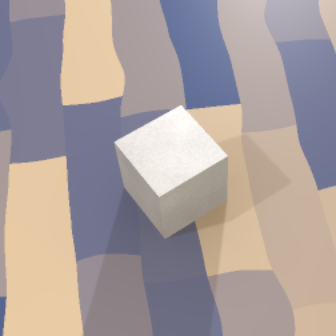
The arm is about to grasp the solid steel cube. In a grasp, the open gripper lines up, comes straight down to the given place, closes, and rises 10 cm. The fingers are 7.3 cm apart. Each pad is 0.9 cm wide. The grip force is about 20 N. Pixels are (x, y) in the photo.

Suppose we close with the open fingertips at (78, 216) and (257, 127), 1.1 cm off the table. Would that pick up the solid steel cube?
Yes
